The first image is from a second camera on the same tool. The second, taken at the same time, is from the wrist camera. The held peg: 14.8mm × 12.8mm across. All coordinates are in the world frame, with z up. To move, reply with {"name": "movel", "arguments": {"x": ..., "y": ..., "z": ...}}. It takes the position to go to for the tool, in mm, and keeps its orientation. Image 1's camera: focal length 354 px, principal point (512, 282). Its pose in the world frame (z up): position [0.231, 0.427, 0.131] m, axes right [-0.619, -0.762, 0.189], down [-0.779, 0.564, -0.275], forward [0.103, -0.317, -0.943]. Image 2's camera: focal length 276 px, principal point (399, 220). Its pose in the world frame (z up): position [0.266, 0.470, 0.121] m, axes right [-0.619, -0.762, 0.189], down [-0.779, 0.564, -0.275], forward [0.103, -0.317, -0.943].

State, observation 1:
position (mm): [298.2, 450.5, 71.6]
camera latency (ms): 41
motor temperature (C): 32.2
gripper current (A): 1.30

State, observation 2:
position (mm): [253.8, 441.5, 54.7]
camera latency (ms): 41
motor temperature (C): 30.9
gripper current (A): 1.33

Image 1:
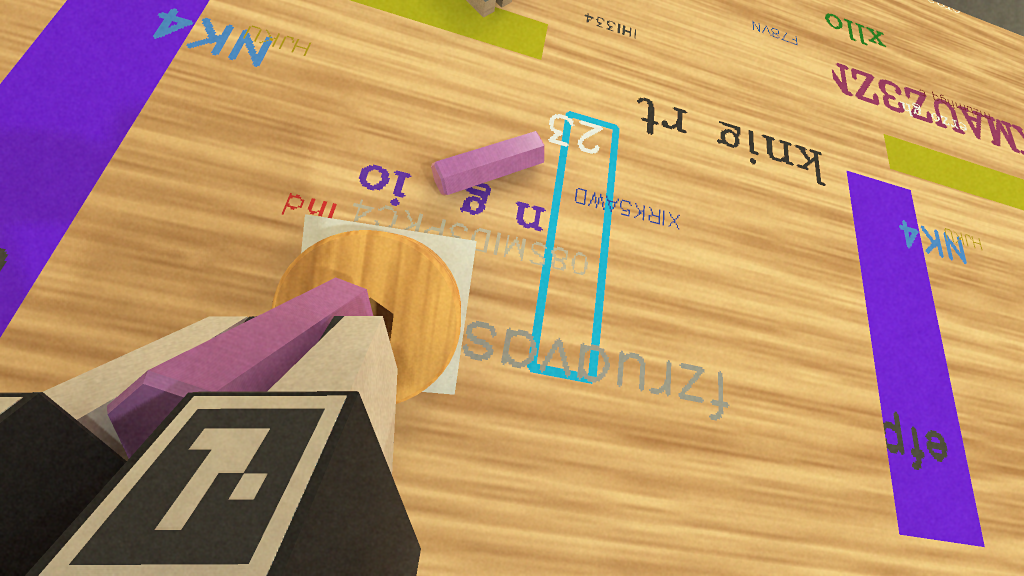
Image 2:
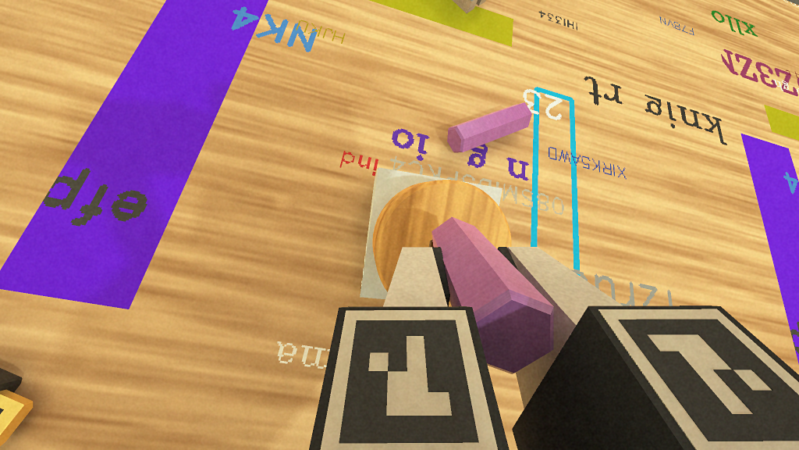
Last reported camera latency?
41 ms

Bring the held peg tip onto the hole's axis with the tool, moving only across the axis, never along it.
{"name": "movel", "arguments": {"x": 247.3, "y": 444.0, "z": 52.1}}

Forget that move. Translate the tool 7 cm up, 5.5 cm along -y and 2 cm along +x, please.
{"name": "movel", "arguments": {"x": 273.8, "y": 386.5, "z": 124.7}}

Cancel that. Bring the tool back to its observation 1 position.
{"name": "movel", "arguments": {"x": 298.2, "y": 450.5, "z": 71.6}}
